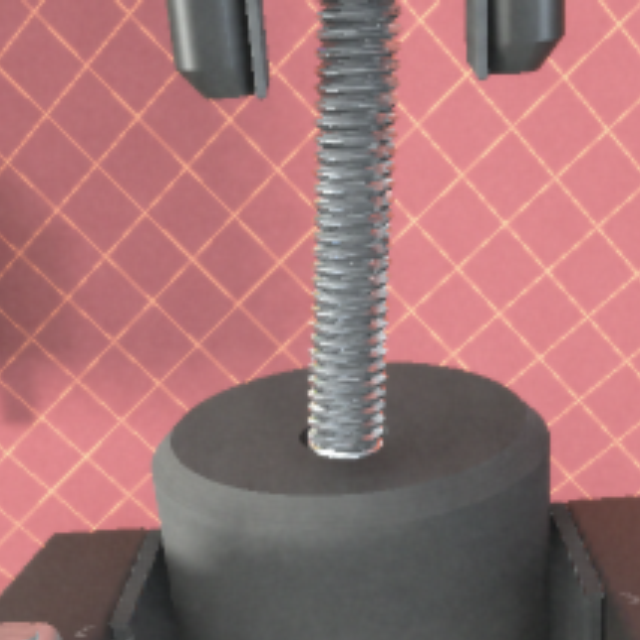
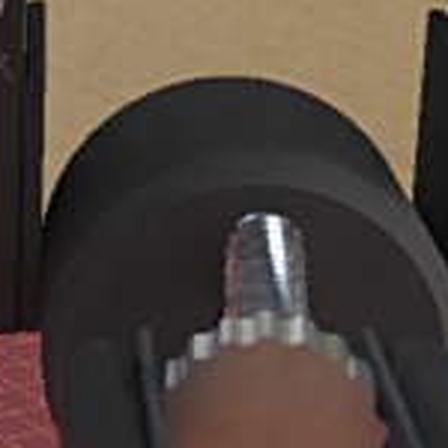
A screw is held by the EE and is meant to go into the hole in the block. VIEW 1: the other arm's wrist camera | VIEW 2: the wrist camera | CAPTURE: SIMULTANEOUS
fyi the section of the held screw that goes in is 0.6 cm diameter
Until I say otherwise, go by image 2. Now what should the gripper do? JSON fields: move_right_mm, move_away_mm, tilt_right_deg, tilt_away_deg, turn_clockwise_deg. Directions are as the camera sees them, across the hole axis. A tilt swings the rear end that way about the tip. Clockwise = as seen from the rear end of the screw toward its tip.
{"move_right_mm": -2.3, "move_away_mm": 7.6, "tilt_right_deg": 6, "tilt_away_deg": 3, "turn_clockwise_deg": 0}
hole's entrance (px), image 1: [343, 434]
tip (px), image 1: [345, 445]
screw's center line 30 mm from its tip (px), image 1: [358, 21]
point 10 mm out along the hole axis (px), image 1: [333, 316]
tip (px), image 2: [265, 247]
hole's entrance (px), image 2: [261, 332]
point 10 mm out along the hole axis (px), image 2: [276, 384]
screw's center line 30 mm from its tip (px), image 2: [268, 403]
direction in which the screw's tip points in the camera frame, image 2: [0.11, -0.18, 0.98]
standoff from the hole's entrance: 2.2 mm
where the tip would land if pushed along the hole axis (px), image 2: [261, 238]
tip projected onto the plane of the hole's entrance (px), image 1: [347, 471]
